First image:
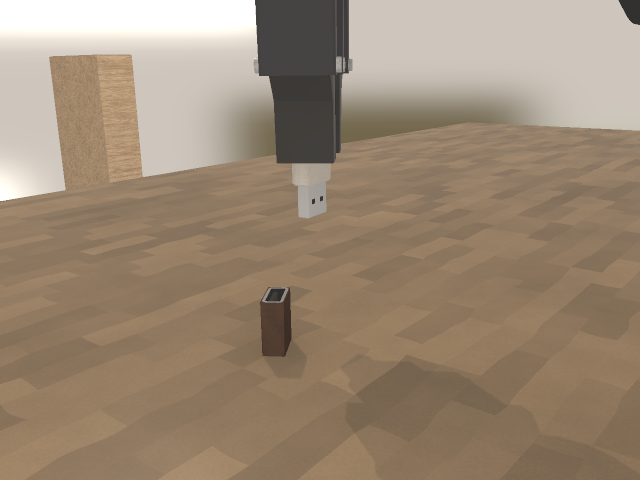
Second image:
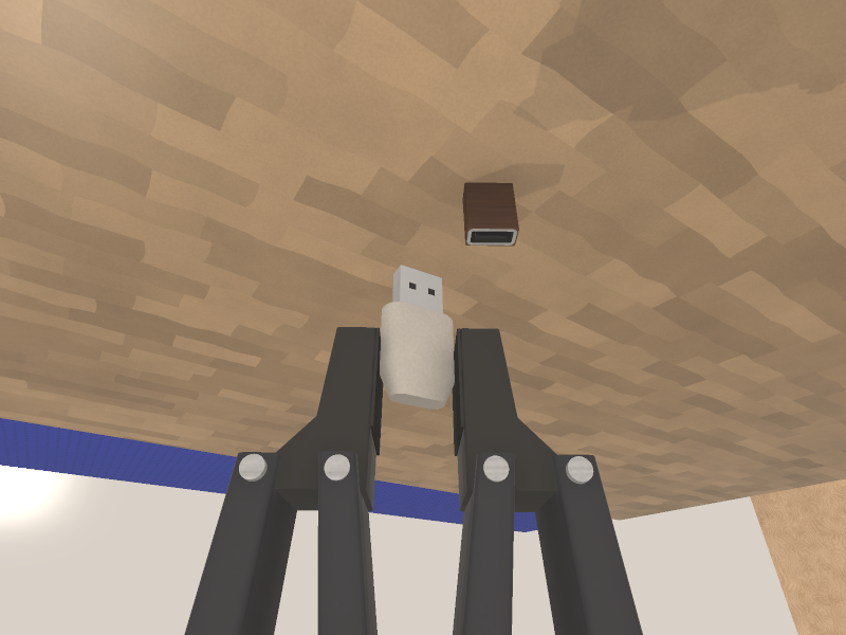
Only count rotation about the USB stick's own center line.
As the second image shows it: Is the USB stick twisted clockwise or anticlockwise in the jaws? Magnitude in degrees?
Clockwise, 27°

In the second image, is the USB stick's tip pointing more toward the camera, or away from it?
Away
